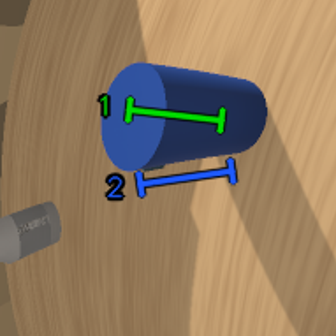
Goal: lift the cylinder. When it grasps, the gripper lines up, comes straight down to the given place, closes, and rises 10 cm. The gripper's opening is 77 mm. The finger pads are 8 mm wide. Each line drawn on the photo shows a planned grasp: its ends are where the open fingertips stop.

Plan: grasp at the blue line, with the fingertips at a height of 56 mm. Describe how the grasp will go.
The fingers miss it, and close on air.
